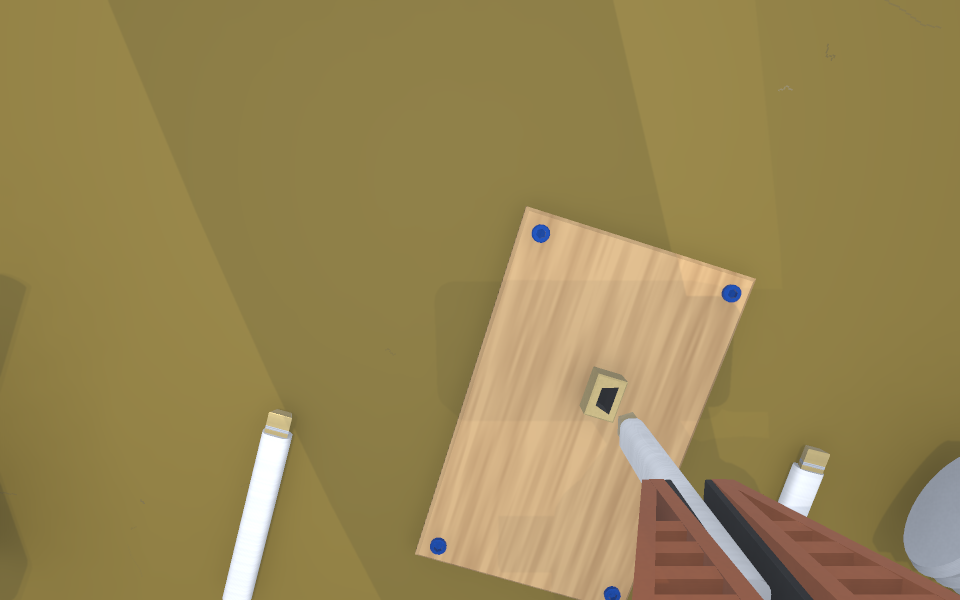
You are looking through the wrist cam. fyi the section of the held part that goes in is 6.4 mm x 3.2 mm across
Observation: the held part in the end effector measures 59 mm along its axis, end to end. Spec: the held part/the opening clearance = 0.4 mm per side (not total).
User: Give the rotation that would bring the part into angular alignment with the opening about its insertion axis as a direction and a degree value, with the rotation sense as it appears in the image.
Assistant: clockwise 17 deg

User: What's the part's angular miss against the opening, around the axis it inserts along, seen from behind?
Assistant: 17 degrees counterclockwise
